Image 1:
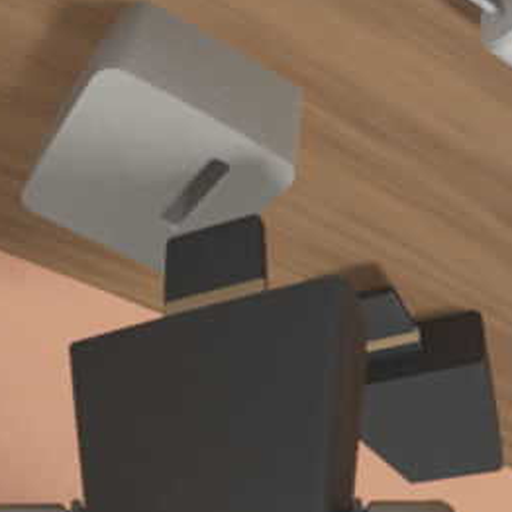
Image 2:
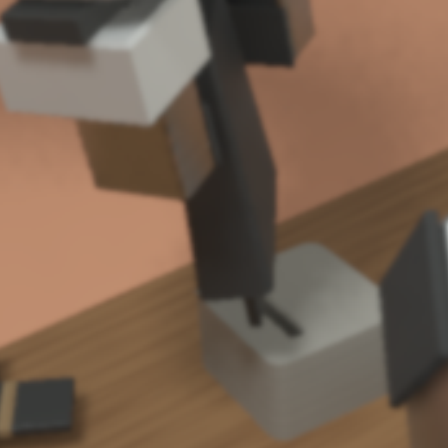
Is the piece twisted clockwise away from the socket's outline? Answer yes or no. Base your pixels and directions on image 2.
Yes

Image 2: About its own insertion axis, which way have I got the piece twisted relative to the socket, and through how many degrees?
Clockwise, through 35 degrees.

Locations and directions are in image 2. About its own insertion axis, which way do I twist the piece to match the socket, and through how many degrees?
Counterclockwise, through 35 degrees.

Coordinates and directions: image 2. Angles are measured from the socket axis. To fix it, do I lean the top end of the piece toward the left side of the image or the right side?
Right side

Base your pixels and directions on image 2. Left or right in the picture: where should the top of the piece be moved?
Right

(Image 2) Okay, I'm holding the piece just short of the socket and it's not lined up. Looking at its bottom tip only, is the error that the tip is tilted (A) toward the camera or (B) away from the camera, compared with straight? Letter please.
B

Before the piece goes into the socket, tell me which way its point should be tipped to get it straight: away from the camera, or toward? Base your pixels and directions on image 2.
Toward

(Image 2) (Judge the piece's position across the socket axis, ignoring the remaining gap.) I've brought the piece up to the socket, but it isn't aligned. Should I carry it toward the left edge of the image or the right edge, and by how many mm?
The right edge, 4.7 mm

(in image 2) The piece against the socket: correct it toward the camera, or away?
away

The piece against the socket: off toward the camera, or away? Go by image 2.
toward the camera

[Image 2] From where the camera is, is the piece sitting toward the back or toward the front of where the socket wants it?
front

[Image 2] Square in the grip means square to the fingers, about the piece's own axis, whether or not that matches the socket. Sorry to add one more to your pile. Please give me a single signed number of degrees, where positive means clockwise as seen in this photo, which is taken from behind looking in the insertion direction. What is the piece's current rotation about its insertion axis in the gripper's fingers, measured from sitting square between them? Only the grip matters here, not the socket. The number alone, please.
-23
